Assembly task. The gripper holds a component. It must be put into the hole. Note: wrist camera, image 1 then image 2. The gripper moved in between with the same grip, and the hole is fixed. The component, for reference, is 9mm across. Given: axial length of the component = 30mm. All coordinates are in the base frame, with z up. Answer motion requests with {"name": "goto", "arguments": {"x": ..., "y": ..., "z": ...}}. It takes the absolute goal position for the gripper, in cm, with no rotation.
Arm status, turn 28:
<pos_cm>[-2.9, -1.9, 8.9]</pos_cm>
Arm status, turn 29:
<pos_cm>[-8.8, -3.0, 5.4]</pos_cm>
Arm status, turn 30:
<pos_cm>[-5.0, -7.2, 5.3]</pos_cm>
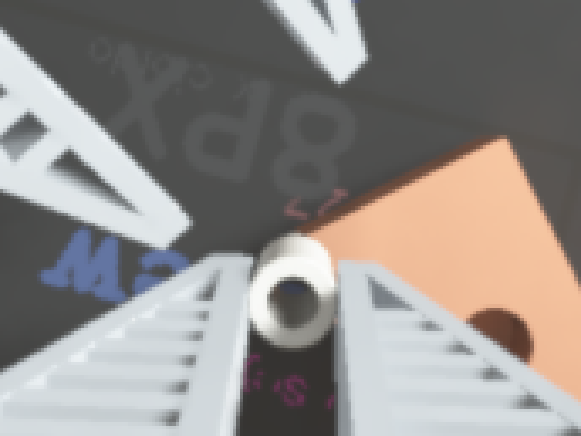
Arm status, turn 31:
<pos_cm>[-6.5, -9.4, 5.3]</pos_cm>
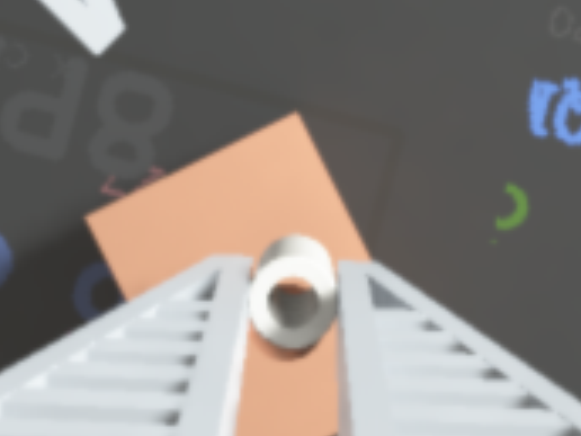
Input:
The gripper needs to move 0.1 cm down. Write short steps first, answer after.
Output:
Now at [-6.5, -9.4, 5.3]
Move by [0.0, 0.0, -0.1]
x: -6.5 + 0.0 = -6.5
y: -9.4 + 0.0 = -9.4
z: 5.3 - 0.1 = 5.2
Answer: {"name": "goto", "arguments": {"x": -6.5, "y": -9.4, "z": 5.2}}
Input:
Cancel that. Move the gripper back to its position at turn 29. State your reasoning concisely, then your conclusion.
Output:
Now at [-6.5, -9.4, 5.3]
Move by [-2.3, 6.4, 0.1]
x: -6.5 - 2.3 = -8.8
y: -9.4 + 6.4 = -3.0
z: 5.3 + 0.1 = 5.4
Answer: {"name": "goto", "arguments": {"x": -8.8, "y": -3.0, "z": 5.4}}
